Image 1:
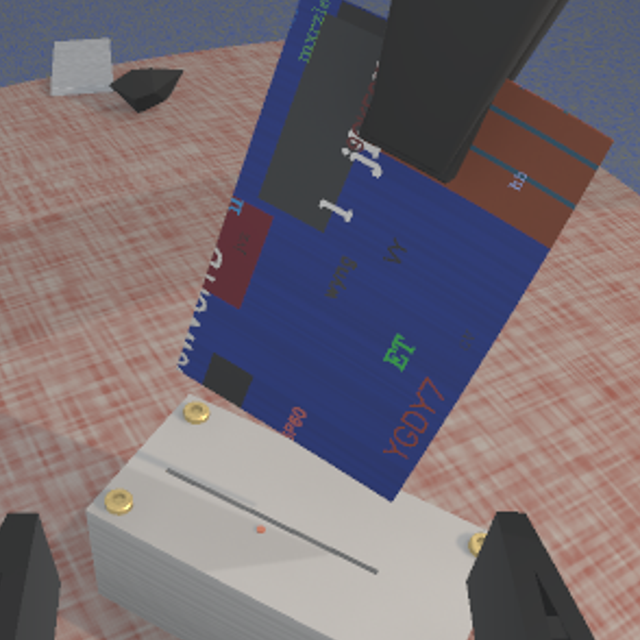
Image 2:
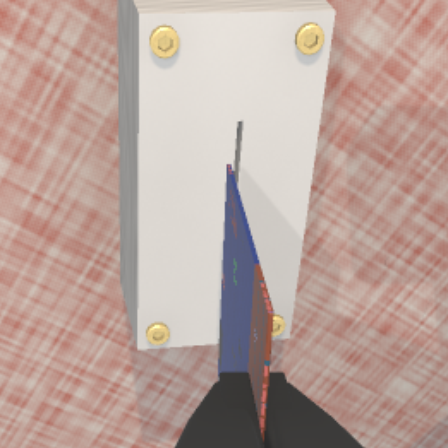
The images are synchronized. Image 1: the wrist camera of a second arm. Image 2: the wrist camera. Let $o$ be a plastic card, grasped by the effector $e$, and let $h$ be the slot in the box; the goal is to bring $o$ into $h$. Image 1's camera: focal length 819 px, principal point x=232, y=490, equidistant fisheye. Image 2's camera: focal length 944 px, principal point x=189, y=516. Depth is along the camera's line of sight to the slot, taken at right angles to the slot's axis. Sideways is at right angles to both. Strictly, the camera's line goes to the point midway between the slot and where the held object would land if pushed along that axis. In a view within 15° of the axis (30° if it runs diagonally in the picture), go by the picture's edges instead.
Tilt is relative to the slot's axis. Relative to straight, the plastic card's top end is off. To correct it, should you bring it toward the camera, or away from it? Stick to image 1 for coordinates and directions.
toward
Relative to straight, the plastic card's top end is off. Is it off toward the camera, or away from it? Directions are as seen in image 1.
away
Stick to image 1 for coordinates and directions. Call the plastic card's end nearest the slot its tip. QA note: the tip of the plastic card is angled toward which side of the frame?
Left
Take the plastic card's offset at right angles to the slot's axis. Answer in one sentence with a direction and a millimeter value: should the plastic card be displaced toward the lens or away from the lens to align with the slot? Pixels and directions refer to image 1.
It should be displaced 7 mm toward the lens.
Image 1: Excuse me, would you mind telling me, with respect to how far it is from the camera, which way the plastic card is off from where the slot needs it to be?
Too far from the camera
